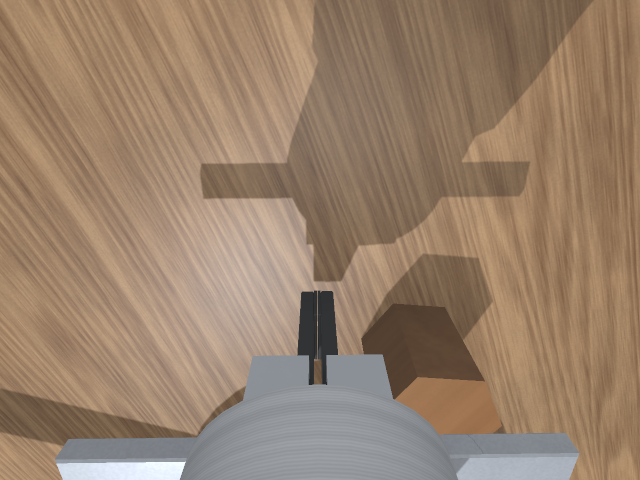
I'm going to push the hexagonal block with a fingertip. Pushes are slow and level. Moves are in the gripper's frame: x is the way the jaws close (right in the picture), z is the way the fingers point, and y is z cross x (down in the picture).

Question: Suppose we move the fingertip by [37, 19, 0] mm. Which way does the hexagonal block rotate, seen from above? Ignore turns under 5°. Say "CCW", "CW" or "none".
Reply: CW

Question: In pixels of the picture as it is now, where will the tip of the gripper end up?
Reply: [413, 351]

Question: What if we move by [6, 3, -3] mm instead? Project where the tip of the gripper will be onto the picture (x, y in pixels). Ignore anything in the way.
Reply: [332, 323]

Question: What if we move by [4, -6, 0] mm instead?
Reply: [328, 297]

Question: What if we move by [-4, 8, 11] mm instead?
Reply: [306, 313]

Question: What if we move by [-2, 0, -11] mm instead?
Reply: [311, 331]

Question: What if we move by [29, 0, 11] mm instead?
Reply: [391, 294]
